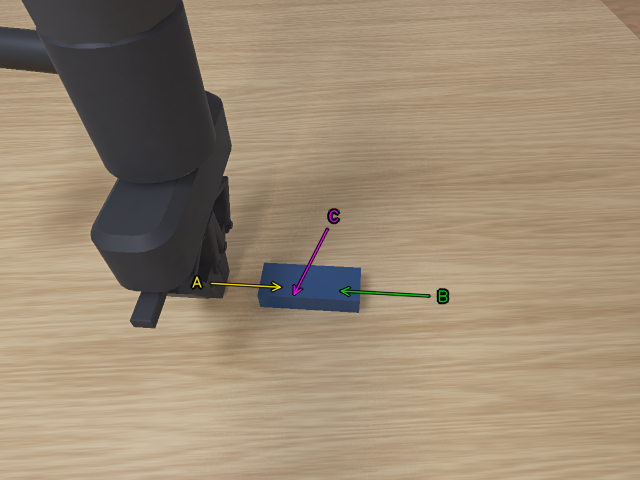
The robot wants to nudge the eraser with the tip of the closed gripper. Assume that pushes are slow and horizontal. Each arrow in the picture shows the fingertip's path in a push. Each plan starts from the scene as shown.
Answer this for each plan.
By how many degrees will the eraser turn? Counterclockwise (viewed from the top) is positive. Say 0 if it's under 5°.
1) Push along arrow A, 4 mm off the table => 0
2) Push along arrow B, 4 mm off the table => 0
